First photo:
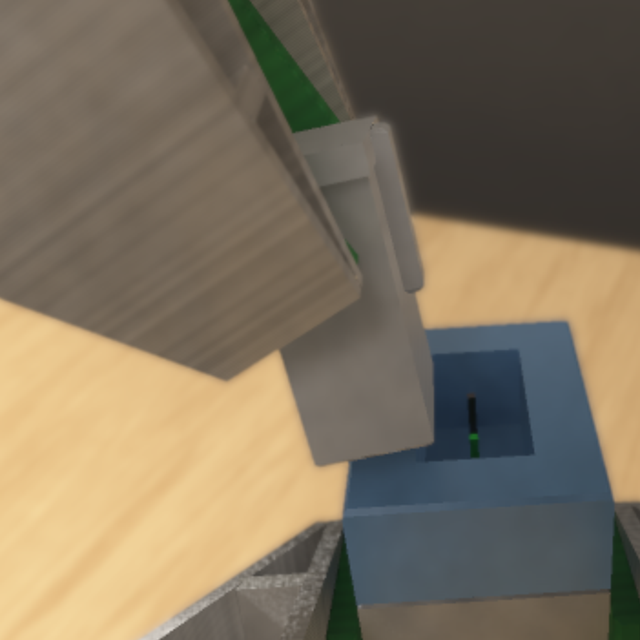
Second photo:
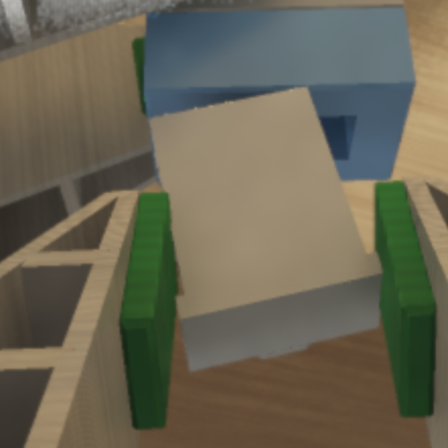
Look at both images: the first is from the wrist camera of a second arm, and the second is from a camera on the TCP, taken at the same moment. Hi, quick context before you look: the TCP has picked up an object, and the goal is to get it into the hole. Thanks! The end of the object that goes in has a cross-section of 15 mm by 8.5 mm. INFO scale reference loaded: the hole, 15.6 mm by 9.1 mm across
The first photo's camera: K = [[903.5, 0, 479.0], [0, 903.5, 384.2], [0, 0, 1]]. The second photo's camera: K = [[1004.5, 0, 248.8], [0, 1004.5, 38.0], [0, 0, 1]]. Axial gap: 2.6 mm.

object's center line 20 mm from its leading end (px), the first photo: (310,154)
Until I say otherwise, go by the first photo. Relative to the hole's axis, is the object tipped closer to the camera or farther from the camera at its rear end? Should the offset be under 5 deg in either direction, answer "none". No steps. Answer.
farther
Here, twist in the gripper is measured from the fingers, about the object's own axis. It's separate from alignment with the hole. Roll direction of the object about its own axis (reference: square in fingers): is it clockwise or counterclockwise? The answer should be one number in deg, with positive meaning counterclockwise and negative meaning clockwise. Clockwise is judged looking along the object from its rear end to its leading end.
-0.1
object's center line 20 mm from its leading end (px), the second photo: (281,313)
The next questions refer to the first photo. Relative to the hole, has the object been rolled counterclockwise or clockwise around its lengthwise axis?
counterclockwise
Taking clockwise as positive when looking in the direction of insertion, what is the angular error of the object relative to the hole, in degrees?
-1.9°
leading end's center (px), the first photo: (380,414)
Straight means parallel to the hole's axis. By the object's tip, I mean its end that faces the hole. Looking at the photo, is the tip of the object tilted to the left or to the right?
To the right.
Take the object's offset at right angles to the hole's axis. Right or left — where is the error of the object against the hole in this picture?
Left
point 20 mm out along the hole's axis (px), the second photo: (288,330)
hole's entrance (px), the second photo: (277,140)
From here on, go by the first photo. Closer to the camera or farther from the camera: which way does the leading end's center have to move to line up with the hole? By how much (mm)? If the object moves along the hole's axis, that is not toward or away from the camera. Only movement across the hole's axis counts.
farther, 4 mm
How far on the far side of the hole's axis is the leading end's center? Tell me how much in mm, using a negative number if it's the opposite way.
-4
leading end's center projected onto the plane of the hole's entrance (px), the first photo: (384,441)
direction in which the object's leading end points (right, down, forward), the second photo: [-0.22, -0.70, 0.68]
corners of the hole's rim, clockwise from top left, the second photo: (200,119), (357,115), (348,160), (203,163)
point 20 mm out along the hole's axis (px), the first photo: (457,169)
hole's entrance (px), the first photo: (471,400)
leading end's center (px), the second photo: (230,128)
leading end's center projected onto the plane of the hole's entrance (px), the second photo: (229,105)
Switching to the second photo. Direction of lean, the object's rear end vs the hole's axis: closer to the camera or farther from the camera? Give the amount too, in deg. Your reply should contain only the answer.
closer, 8.2 deg
